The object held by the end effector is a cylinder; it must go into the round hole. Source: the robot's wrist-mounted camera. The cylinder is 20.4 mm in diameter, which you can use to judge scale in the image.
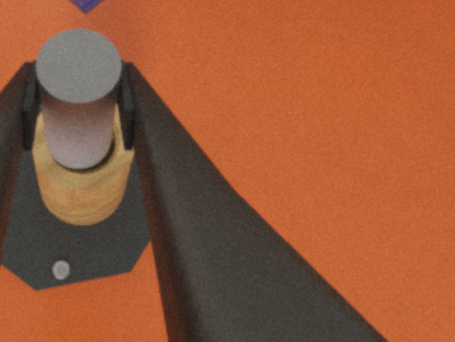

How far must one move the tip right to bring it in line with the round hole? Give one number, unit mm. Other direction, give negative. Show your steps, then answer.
Tip at [78, 137], round hole at [83, 138]
Gap along the axis ≈ 2.0 mm
Pushed straight in, it lands at [78, 139]
Its miss has a component of 5.1 px left
Scale that way ≈ 3.18 px/mm
Offset = 5.1 / 3.18 = 1.6 mm
Answer: 1.6
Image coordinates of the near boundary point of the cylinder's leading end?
[77, 168]
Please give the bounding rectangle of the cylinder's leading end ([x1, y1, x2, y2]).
[45, 107, 111, 168]
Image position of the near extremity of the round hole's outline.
[83, 170]
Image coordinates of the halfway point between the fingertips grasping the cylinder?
[78, 77]
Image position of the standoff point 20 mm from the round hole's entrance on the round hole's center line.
[84, 112]
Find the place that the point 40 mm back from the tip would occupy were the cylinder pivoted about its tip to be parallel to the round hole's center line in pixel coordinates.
[78, 77]
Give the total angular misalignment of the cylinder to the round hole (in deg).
0°
